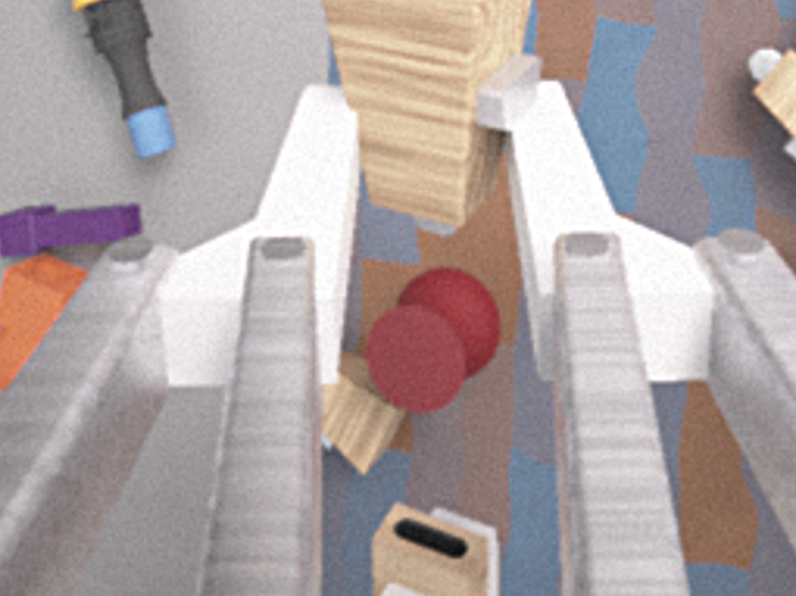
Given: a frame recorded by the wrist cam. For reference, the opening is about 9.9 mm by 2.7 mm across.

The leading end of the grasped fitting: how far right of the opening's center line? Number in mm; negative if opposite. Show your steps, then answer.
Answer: Leading end at (434, 230), opening at (430, 538)
Gap along the axis ≈ 39.4 mm
Pushed straight in, it lands at (434, 470)
Its miss has a component of 3.4 px right
Scale that way ≈ 7.03 px/mm
Offset = 3.4 / 7.03 = 0.5 mm
Answer: +0.5
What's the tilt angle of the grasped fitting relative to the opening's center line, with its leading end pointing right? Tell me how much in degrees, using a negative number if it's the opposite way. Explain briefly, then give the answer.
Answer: Leading end at (434, 230)
30 mm back along its center line: (430, 29)
If it were straight, that would be at (435, 26)
The difference has a component of 4.2 px left
At about 7.6 px/mm, that's 4.2 / 7.6 = 0.6 mm
Its rear end leans asin(0.6 / 30) = 1° that way, so its leading end points right
Answer: +1
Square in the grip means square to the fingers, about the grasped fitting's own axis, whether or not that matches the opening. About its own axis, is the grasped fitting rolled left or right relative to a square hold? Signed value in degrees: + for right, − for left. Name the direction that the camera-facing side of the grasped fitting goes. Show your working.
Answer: Across its leading end, its midline runs from (418, 226) to (450, 235)
Square in the fingers, that would run from (416, 230) to (452, 230)
So it's rolled about 28° left
Answer: -28
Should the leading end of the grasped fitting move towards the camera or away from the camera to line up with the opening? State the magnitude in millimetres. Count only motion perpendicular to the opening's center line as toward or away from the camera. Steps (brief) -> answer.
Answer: Leading end at (434, 230), opening at (430, 538)
Gap along the axis ≈ 39.4 mm
Pushed straight in, it lands at (434, 470)
Its miss has a component of 68.0 px away from the camera
Scale that way ≈ 5.42 px/mm
Offset = 68.0 / 5.42 = 12.5 mm
Answer: towards, 12.5 mm
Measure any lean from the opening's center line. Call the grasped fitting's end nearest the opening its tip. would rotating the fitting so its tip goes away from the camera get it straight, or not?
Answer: no
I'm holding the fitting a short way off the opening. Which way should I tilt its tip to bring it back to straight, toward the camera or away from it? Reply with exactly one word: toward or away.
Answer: toward
